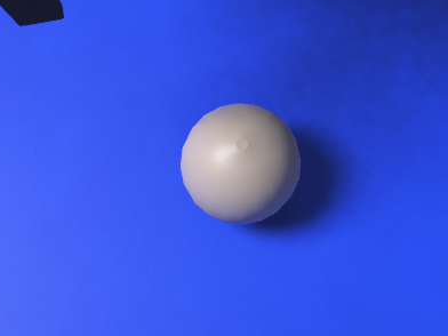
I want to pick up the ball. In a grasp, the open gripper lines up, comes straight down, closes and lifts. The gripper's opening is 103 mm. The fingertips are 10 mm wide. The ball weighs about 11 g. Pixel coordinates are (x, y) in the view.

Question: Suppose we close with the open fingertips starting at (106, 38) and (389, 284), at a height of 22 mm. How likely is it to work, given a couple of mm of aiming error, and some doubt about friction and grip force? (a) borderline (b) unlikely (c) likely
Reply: a
